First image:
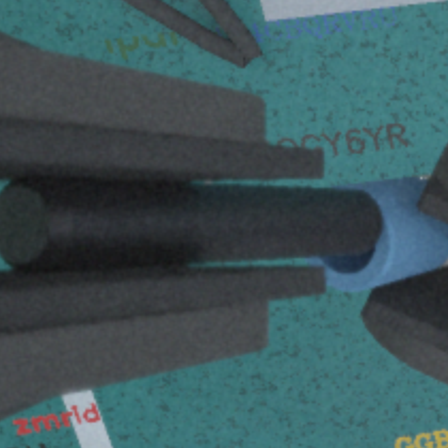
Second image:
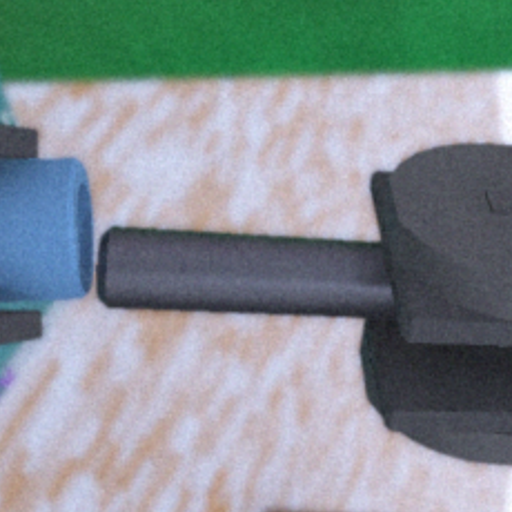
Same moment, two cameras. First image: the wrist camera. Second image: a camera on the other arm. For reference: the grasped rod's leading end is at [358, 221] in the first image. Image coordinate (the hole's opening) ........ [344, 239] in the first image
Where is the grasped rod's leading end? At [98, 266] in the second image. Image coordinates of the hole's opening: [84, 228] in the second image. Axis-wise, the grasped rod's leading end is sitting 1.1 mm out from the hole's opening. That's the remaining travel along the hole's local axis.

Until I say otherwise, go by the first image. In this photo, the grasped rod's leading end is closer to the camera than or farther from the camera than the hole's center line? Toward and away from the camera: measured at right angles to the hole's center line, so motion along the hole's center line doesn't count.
closer
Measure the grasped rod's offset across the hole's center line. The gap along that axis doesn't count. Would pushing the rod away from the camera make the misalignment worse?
No
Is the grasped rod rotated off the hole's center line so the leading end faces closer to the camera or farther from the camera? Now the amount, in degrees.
farther, 1°
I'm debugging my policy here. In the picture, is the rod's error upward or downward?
Upward
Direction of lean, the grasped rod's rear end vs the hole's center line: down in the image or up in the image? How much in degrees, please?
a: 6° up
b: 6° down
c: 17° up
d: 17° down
a
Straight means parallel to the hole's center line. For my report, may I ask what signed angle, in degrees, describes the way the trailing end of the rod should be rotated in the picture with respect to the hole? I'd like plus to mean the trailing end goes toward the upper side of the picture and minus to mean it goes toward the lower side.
-6°
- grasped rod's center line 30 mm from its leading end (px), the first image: [112, 223]
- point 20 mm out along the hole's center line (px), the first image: [199, 268]
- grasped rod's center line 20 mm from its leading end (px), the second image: [343, 278]
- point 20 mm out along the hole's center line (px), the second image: [329, 221]
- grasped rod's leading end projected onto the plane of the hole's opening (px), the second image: [84, 267]
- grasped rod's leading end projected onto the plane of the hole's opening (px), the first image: [365, 220]
